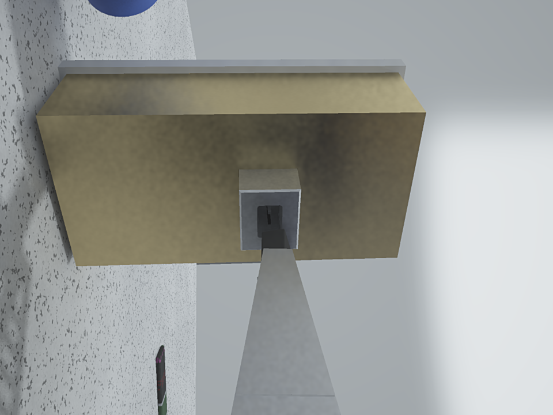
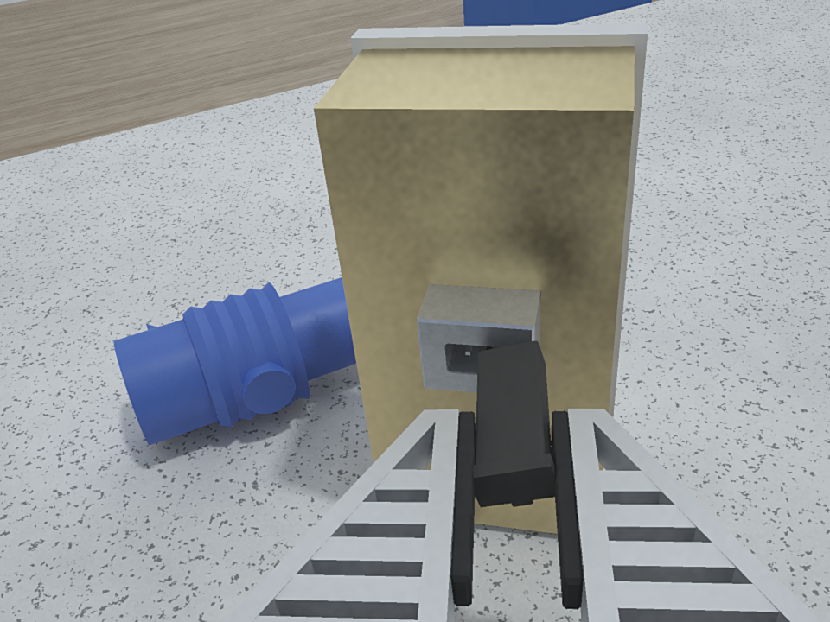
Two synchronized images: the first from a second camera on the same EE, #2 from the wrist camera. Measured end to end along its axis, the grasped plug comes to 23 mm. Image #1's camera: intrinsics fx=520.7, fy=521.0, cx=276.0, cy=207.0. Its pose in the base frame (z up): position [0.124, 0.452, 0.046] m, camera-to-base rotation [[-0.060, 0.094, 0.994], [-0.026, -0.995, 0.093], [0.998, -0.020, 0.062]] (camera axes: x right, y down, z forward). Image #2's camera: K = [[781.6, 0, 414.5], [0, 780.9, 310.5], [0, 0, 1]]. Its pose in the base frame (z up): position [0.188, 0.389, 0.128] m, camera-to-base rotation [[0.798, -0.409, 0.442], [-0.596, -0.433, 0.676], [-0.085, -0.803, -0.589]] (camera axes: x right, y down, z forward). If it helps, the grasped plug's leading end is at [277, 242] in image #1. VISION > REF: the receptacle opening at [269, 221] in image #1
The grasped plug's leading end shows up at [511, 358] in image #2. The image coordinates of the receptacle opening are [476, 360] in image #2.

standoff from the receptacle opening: 1 mm
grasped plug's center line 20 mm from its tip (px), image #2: [514, 466]
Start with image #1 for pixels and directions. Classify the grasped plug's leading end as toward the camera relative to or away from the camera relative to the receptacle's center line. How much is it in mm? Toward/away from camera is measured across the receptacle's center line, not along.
away, 6 mm
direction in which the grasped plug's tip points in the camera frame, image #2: [0.08, -0.64, 0.76]
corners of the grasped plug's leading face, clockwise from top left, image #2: [477, 350], [537, 338], [546, 365], [487, 376]
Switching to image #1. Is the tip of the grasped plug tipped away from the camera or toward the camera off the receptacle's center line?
toward
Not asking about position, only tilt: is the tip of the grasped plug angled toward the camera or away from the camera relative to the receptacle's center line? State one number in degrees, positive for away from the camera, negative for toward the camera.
-8
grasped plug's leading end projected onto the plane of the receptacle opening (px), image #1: [276, 240]
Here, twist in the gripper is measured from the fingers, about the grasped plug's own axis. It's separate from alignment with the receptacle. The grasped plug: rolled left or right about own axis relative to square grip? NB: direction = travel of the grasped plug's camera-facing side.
left
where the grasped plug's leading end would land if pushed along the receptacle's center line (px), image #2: [512, 354]
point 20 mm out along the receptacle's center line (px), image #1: [274, 281]
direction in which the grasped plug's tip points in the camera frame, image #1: [0.00, -0.68, 0.73]
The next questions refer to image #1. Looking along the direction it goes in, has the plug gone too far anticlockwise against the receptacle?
Yes
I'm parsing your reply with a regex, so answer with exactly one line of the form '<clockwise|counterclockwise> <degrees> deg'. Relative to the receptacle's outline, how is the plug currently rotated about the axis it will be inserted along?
counterclockwise 14 deg
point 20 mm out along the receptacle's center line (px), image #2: [451, 458]
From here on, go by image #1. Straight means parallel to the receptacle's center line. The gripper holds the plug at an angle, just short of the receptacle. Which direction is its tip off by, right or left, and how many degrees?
Right, 4 degrees
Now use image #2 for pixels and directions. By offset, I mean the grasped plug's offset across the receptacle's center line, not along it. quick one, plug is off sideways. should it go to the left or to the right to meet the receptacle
to the left
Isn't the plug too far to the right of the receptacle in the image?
Yes
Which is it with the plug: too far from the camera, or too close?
Too close to the camera, 3 mm.
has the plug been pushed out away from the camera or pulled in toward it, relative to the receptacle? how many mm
pulled in toward the camera, 3 mm
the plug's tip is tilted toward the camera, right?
yes
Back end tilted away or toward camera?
away
